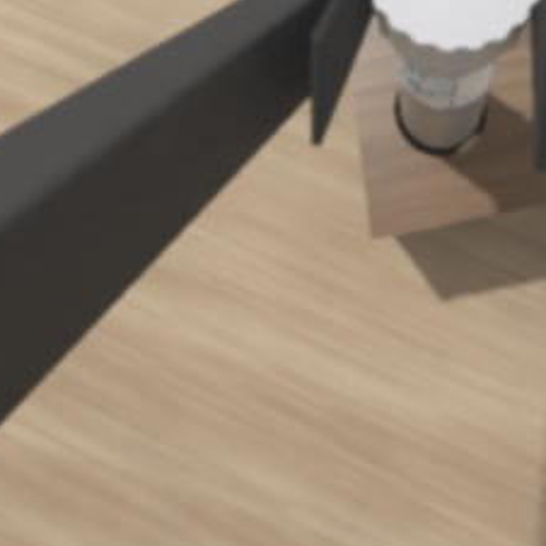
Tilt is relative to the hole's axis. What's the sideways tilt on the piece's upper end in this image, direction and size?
Right, 3°

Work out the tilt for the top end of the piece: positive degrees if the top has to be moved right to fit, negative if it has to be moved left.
-3°

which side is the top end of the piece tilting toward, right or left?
right

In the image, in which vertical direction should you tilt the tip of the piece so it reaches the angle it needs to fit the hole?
Up

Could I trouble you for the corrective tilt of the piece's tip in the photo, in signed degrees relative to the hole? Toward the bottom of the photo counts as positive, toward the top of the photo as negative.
-5°
